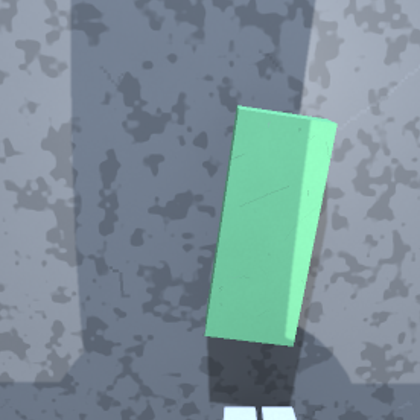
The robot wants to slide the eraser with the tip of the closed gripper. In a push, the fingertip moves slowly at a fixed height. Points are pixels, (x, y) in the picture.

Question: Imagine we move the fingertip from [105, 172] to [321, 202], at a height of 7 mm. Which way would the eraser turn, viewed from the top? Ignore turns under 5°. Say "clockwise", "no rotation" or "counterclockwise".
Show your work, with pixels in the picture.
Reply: In the picture, it goes mostly right.
The center of mass is at [265, 227].
The push's line passes above the center of mass.
Pushing right, above the center of mass, turns it clockwise.
Answer: clockwise
